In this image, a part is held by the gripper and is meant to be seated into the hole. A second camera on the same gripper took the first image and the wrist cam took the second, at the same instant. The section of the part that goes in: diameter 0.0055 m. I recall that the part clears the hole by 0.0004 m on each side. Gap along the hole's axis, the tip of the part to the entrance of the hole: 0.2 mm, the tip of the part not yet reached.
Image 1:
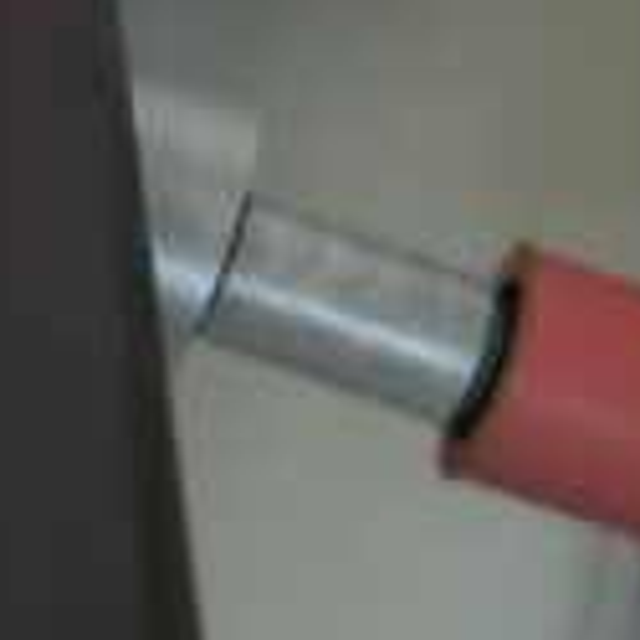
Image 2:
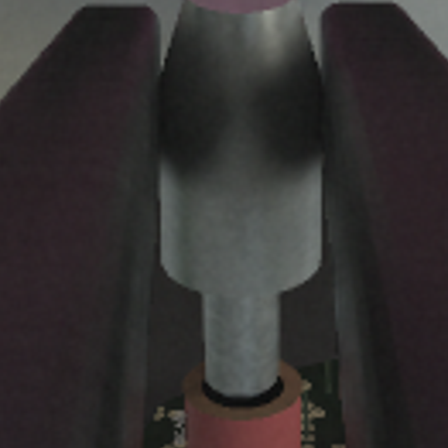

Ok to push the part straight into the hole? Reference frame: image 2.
Yes. It's lined up and straight, so slide it straight in.
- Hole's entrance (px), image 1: (488, 359)
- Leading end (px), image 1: (482, 360)
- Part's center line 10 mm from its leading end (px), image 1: (224, 266)
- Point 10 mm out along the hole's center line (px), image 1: (228, 267)
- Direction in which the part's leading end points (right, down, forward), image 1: [0.91, 0.36, 0.19]
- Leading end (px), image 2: (241, 384)
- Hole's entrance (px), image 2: (242, 386)
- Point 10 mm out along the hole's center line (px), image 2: (241, 270)
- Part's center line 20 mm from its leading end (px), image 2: (240, 146)
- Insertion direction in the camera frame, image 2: [0.00, 0.92, 0.39]
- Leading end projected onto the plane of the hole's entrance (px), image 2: (241, 386)
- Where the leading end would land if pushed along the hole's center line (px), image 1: (487, 362)
